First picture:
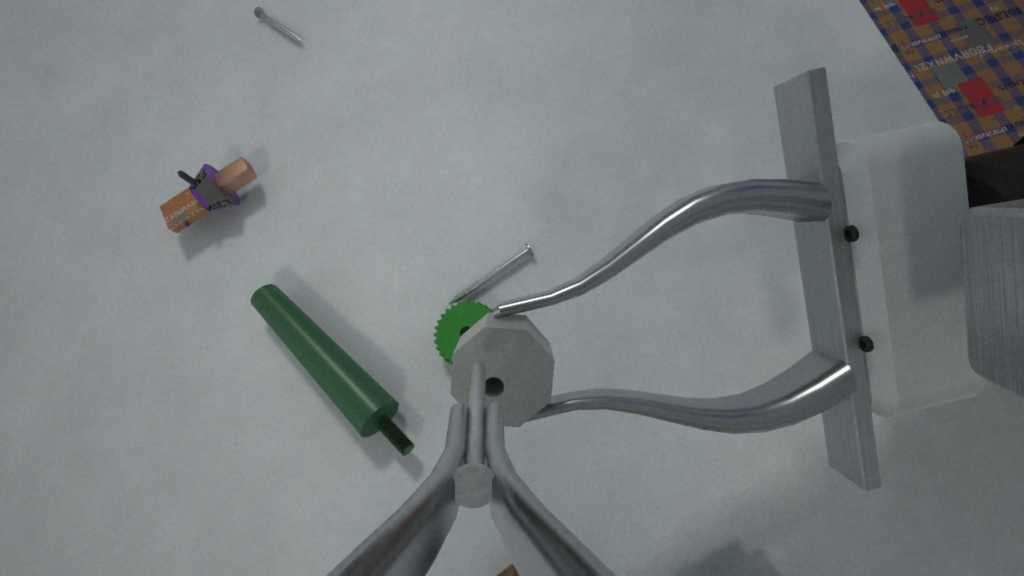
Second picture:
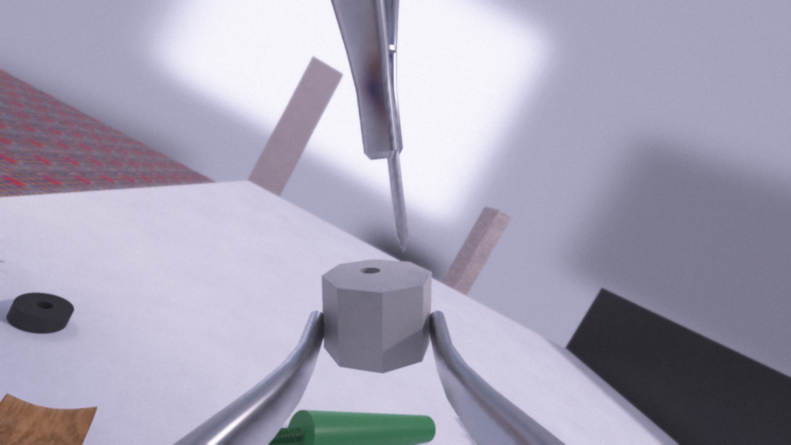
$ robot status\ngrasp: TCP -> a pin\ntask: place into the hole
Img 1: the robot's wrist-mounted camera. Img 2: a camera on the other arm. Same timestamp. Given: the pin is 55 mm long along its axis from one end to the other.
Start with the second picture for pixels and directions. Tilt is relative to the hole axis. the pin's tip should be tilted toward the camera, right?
yes
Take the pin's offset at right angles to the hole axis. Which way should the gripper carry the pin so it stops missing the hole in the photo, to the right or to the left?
It should carry it to the left.
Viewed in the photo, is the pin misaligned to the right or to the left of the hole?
Right
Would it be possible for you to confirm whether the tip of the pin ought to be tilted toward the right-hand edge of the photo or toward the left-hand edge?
It ought to be tilted toward the left-hand edge.
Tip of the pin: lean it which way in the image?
Left
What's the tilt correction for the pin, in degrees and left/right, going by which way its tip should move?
7° left
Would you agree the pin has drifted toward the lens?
No
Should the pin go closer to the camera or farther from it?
Closer
